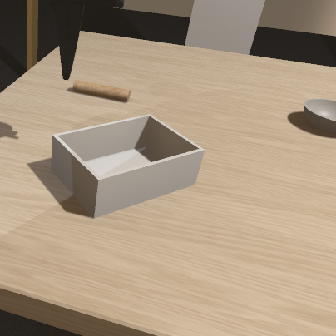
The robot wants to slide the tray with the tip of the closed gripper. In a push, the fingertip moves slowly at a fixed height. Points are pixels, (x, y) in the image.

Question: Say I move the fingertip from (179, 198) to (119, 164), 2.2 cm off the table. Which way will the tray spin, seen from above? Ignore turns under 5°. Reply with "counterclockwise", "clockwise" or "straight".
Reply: clockwise
